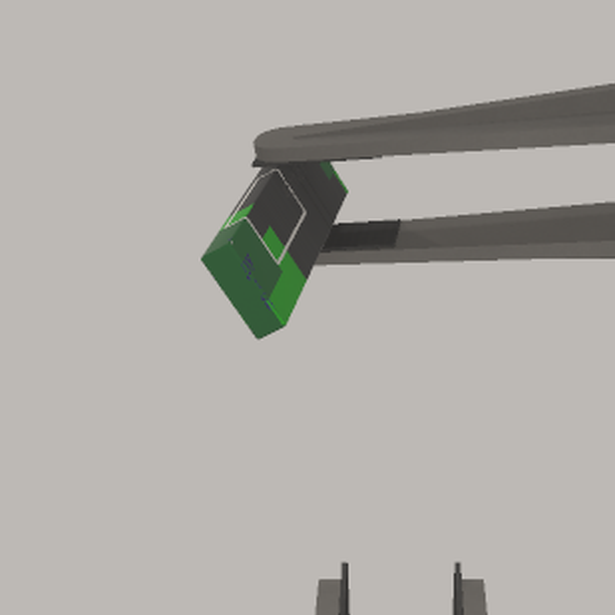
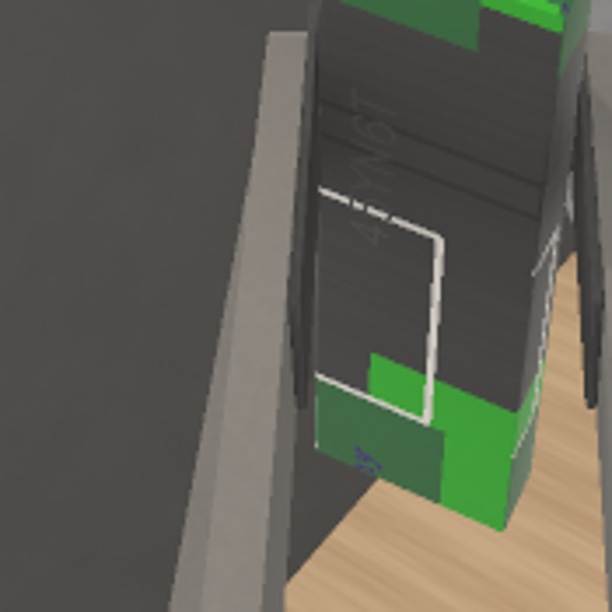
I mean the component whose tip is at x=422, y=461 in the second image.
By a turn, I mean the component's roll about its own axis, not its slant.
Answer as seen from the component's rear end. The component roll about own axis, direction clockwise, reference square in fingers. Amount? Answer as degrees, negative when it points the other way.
+24

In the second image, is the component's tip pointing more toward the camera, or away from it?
Away
